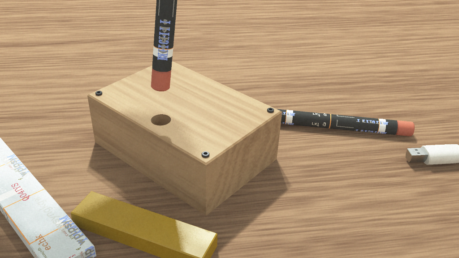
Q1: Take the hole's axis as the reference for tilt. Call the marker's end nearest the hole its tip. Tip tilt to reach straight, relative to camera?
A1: 7° away from the camera.
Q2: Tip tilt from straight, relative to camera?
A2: 7° toward the camera.
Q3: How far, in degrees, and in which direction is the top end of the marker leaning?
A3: 7° to the right
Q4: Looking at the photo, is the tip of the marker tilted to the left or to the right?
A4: To the left.
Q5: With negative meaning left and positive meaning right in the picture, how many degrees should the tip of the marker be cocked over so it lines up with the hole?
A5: 7°
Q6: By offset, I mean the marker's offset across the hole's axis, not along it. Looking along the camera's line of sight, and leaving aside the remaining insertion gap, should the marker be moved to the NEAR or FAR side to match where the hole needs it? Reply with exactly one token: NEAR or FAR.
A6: FAR
